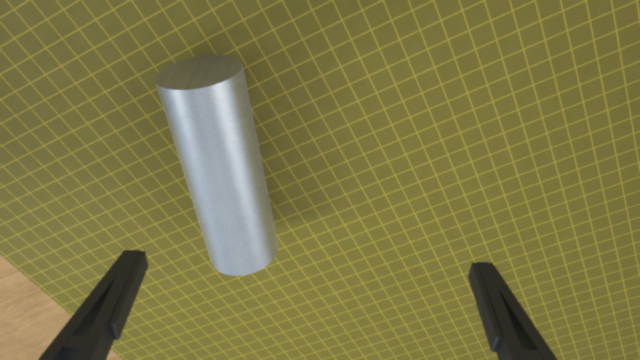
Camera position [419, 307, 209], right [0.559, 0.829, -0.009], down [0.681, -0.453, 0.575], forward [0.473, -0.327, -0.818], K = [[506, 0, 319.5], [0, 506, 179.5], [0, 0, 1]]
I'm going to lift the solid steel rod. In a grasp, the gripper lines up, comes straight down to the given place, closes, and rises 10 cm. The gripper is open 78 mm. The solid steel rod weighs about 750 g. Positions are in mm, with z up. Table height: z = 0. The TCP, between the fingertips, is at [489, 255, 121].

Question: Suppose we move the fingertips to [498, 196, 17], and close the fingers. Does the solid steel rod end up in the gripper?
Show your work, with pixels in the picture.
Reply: Open fingertips: [134, 163] and [305, 169]
Their height above the table: 17 mm
Way in: clear.
The fingers overlap it by 18 mm from their tips.
Width at the pads: 36 mm
Once gripped, the pads press on it about 10° from head-on.
Weight: about 750 g
Center of mass: [224, 171], 3 mm horizontally from the middle of where it's gripped
The pads can hold that.
Answer: Yes.

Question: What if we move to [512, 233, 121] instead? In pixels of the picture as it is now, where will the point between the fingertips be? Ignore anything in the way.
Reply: [290, 346]

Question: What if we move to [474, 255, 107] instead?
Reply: [276, 189]
